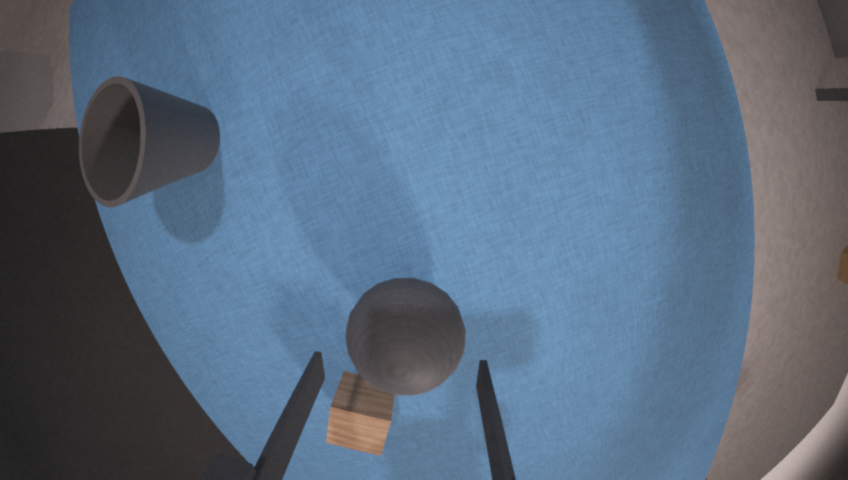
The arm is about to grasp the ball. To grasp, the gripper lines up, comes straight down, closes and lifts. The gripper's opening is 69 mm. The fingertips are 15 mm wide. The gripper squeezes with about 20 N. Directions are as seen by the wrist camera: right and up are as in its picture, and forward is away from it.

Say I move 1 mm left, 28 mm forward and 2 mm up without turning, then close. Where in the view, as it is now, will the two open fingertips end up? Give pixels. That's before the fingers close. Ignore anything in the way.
[337, 341] and [467, 348]

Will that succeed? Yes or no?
Yes

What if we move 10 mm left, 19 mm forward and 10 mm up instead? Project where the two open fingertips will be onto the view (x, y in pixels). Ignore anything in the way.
[315, 331] and [452, 340]

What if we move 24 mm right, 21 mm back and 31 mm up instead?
[366, 309] and [551, 312]
